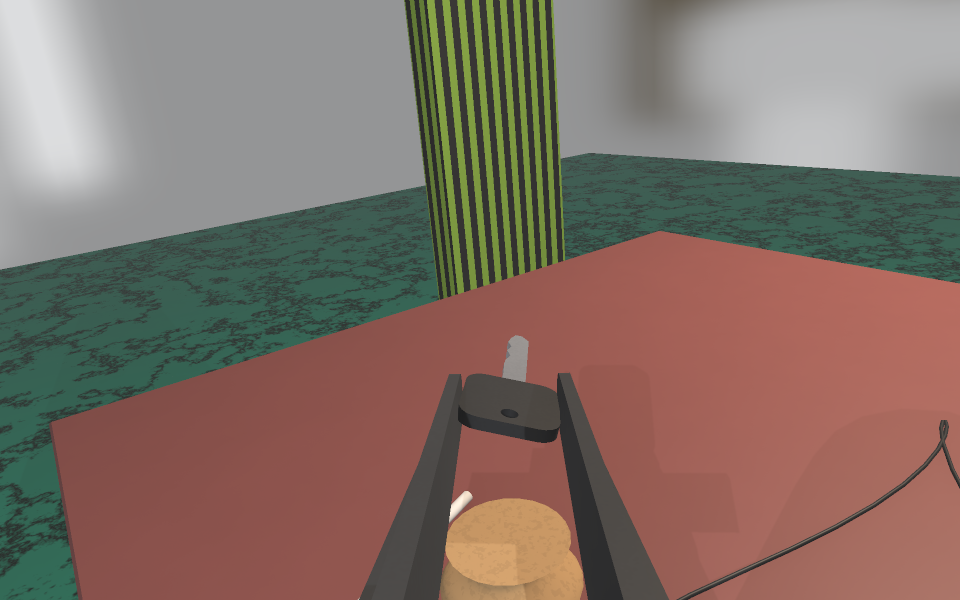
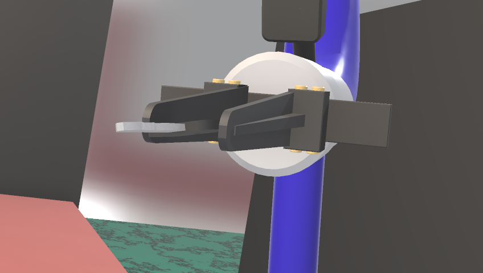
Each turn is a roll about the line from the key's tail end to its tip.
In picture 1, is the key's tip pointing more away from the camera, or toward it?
Away
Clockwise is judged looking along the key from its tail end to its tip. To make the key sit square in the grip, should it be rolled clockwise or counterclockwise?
Counterclockwise
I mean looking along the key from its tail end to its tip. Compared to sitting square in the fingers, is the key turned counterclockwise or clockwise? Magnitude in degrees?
Clockwise, 12 degrees
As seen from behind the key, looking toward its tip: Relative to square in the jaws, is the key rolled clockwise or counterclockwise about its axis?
Clockwise
